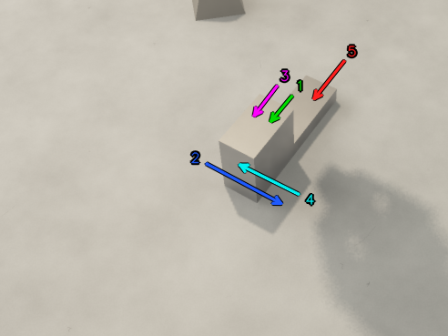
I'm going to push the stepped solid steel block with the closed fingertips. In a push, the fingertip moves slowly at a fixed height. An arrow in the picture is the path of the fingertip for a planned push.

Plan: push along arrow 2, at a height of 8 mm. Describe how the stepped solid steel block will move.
It slides, and turns counterclockwise by about 50° (seen from above).
